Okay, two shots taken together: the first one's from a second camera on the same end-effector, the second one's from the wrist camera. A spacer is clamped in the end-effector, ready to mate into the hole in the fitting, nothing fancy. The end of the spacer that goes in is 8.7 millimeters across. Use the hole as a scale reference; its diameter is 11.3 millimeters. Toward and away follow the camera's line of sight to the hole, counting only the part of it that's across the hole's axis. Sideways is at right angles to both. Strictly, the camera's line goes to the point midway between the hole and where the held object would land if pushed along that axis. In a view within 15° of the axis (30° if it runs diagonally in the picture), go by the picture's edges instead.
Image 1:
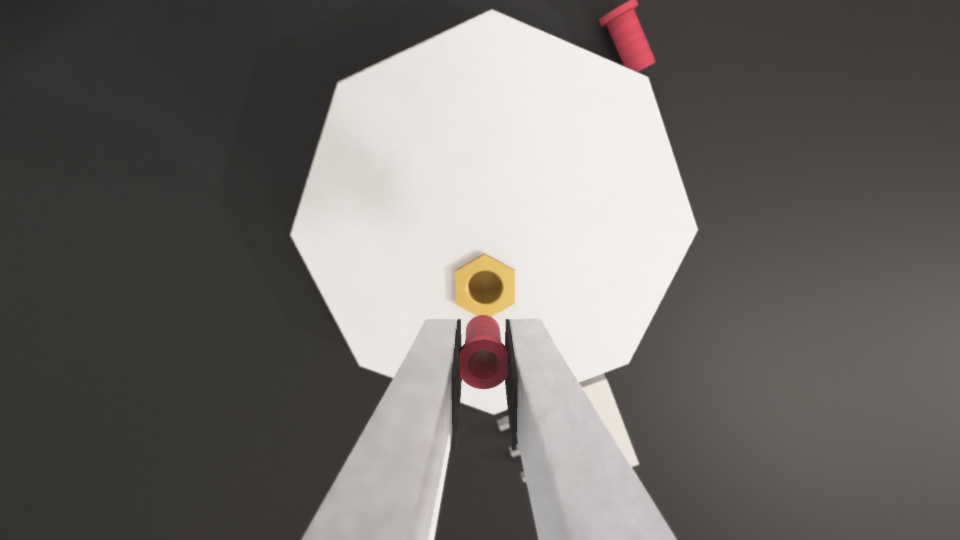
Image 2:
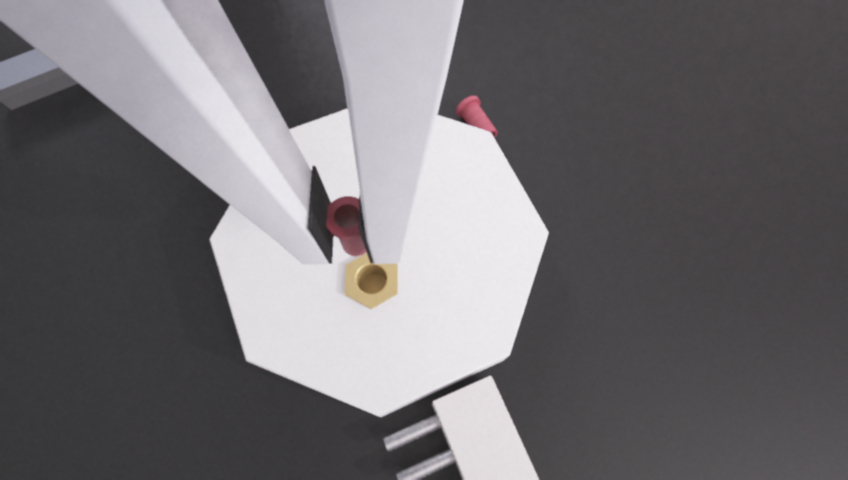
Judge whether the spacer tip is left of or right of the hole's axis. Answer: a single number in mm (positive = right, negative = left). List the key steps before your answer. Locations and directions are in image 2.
Tip at (356, 242), hole at (371, 278)
Gap along the axis ≈ 36.8 mm
Pushed straight in, it lands at (368, 278)
Its miss has a component of 2.7 px left
Scale that way ≈ 2.74 px/mm
Offset = 2.7 / 2.74 = 1.0 mm
Answer: -1.0
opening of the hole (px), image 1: (485, 287)
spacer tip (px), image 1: (482, 331)
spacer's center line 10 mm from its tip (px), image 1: (483, 347)
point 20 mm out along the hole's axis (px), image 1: (486, 308)
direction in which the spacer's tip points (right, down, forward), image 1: [0.01, -0.25, 0.97]
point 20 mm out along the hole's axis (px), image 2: (365, 260)
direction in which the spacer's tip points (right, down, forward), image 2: [-0.01, 0.37, 0.93]
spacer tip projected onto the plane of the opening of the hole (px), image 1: (481, 287)
